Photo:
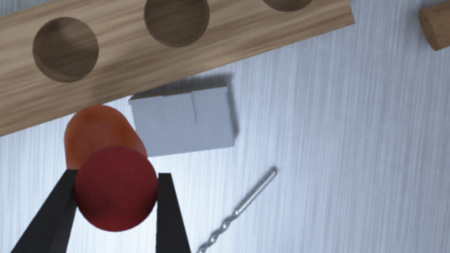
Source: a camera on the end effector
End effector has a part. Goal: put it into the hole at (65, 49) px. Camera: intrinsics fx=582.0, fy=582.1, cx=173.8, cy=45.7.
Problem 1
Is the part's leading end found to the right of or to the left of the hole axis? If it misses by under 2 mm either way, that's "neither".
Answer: right

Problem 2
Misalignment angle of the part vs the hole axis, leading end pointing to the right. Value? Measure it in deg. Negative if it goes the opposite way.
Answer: -11

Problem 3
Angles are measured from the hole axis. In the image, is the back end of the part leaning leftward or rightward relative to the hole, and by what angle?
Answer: Rightward, 11°

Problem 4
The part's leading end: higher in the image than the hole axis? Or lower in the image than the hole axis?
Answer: lower

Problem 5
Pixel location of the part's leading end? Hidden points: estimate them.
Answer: (98, 138)

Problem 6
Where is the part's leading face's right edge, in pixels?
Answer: (130, 136)

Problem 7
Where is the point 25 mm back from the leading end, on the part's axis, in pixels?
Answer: (105, 157)

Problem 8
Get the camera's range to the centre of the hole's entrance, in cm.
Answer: 21.1 cm

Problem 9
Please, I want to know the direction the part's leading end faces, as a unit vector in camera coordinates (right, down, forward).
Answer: [-0.21, -0.07, 0.98]

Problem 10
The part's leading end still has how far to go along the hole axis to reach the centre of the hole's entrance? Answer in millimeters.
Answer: Unclear when looking along the axis: probably 2 to 24 mm. A side view would help.

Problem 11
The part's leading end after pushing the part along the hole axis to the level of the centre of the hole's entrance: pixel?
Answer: (103, 128)
